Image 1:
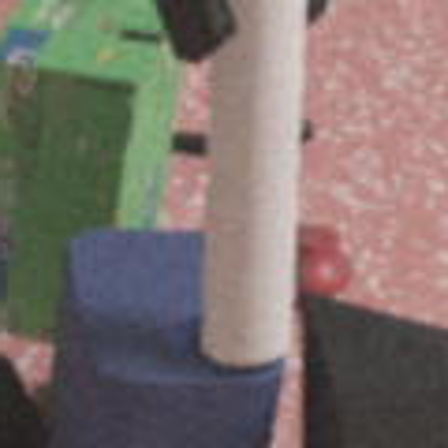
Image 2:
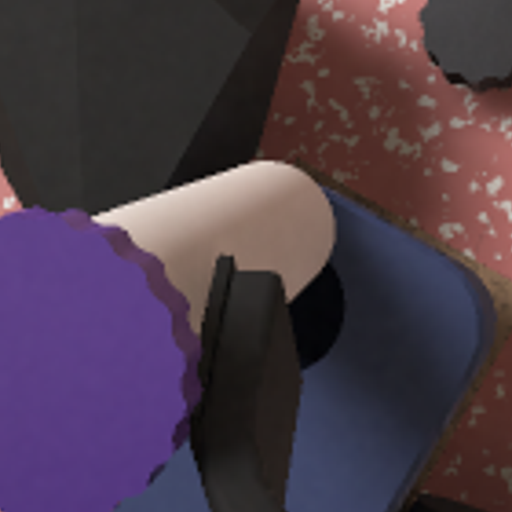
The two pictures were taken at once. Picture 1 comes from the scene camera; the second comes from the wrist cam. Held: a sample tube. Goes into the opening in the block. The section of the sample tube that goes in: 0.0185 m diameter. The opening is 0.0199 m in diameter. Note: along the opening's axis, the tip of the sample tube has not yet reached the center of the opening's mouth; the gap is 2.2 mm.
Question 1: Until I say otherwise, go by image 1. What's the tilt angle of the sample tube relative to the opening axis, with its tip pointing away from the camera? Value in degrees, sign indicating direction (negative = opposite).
-6
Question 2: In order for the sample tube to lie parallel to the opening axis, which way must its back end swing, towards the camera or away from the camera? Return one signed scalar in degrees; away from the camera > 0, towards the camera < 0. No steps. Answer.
-6
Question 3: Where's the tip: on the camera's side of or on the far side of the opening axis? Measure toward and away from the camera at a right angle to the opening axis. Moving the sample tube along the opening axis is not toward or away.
camera's side
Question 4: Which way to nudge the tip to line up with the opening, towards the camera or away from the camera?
away
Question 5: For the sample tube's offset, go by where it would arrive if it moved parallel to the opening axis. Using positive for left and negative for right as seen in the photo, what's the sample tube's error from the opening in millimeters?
-8 mm
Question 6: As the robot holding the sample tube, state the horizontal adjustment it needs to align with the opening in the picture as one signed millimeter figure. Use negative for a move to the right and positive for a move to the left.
+8 mm
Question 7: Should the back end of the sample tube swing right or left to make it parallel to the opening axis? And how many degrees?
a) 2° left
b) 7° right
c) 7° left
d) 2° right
b
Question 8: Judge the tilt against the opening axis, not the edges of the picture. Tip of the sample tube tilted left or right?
Right
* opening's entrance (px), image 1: (212, 337)
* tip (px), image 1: (245, 350)
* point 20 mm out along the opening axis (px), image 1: (225, 256)
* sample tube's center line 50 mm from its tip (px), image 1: (253, 127)
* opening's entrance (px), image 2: (275, 305)
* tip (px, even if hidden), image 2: (269, 227)
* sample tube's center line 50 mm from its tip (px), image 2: (182, 281)
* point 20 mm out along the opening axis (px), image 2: (244, 306)
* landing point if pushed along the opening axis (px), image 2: (273, 228)
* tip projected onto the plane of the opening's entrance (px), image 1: (244, 358)
